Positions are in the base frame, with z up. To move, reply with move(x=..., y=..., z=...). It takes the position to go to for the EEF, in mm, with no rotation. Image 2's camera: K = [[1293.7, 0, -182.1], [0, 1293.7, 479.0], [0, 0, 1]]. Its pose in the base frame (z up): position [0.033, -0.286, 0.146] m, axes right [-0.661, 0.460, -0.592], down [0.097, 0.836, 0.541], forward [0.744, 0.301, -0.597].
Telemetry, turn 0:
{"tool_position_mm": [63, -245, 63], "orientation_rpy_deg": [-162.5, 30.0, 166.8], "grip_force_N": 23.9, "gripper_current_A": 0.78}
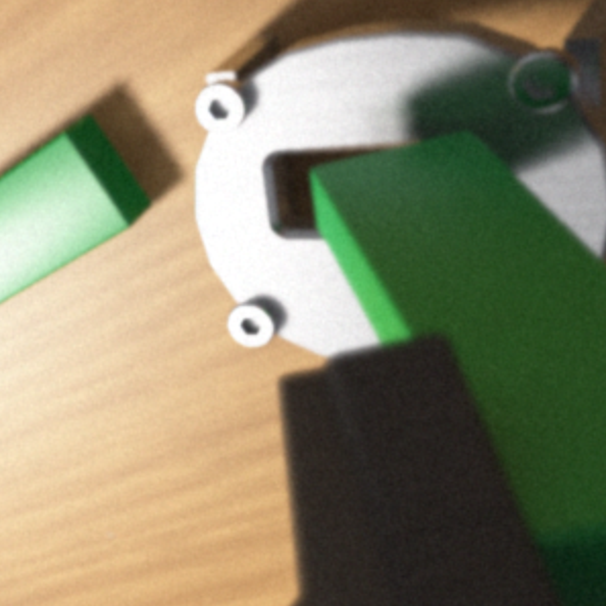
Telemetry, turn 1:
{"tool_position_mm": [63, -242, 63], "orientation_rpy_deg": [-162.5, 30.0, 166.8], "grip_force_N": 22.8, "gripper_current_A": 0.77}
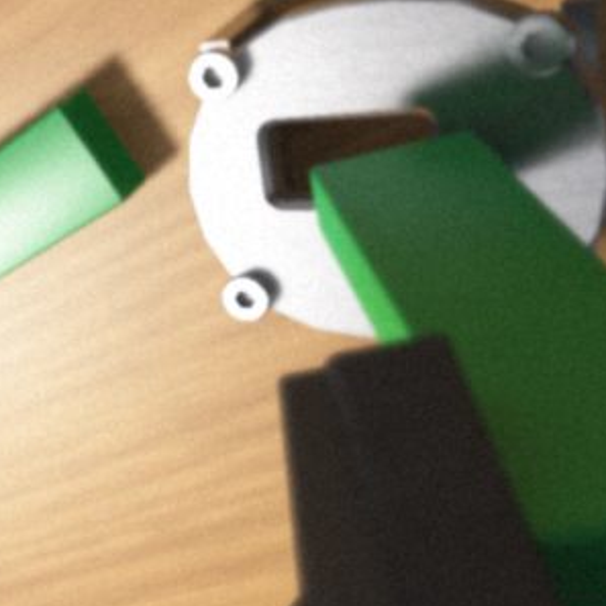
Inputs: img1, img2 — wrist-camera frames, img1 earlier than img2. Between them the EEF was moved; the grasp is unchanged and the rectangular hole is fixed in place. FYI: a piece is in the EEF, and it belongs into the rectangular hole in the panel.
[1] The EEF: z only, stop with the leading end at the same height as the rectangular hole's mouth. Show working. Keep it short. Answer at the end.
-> Now at [63, -242, 63]
Move by [0, 0, -4]
x: 63 + 0 = 63
y: -242 + 0 = -242
z: 63 - 4 = 59
Answer: move(x=63, y=-242, z=59)
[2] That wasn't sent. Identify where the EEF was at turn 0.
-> [63, -245, 63]
